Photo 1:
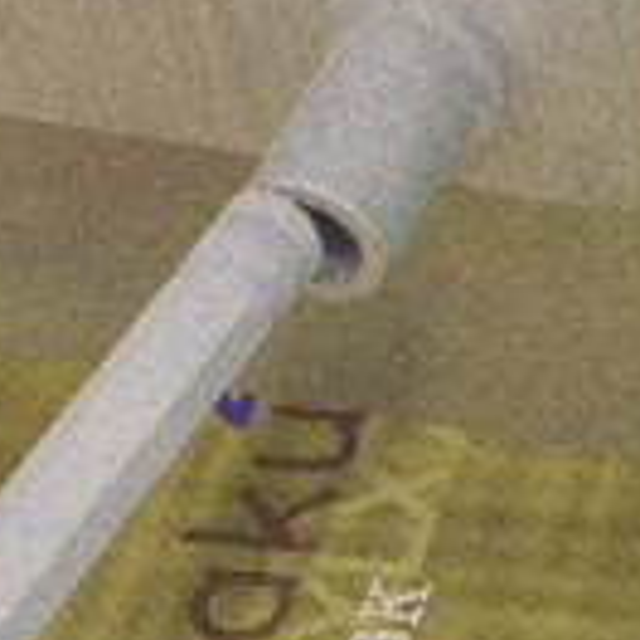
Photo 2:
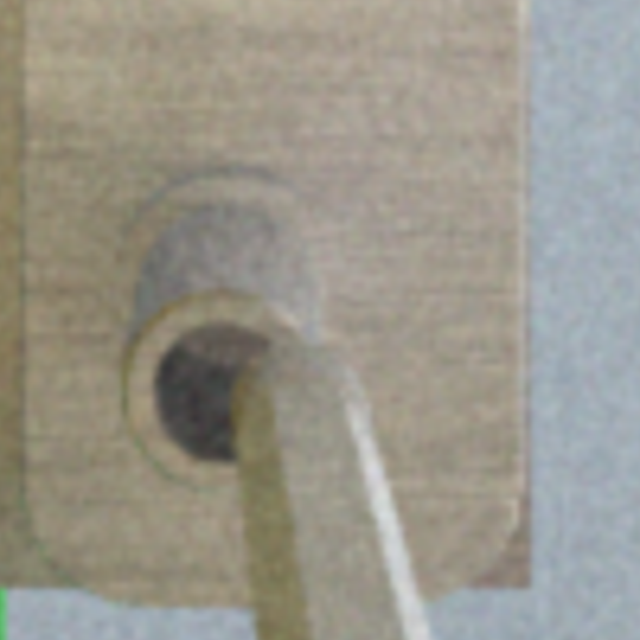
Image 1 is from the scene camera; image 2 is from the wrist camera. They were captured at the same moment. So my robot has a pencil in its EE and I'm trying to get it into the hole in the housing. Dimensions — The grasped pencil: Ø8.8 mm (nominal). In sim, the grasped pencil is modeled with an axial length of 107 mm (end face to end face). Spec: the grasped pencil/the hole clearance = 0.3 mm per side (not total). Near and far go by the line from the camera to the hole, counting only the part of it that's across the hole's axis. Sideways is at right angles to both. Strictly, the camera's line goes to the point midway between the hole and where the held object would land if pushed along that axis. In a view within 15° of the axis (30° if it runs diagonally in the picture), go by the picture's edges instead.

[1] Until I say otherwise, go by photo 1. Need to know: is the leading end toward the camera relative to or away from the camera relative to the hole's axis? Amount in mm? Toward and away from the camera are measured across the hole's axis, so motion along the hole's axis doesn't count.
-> 4.2 mm toward
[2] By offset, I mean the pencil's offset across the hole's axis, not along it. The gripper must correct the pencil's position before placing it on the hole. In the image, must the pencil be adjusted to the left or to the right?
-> To the right
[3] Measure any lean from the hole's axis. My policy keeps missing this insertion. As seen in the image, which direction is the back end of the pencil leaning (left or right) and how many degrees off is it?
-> Left, 6 degrees
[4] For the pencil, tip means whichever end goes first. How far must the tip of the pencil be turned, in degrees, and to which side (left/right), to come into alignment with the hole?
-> 6 degrees, left
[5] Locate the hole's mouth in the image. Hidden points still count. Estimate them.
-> [310, 244]
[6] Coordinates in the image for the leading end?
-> [281, 226]
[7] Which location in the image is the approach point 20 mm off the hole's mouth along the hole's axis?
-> [211, 414]
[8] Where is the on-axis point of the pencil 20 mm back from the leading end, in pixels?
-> [156, 386]
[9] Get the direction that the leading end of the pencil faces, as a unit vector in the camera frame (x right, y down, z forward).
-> [0.37, -0.66, 0.66]
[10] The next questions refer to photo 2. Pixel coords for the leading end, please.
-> [297, 407]
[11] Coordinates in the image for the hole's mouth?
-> [223, 393]
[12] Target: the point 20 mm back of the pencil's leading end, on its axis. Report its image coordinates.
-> [314, 490]
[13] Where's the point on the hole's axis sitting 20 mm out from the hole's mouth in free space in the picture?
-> [215, 504]
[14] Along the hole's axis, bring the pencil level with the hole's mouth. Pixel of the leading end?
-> [297, 391]
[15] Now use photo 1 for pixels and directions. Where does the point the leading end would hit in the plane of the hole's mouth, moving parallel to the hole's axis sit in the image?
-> [296, 200]
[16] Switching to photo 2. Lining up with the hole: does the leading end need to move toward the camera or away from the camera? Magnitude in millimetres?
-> 0.3 mm away
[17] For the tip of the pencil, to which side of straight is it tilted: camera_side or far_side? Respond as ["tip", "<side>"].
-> ["tip", "far_side"]
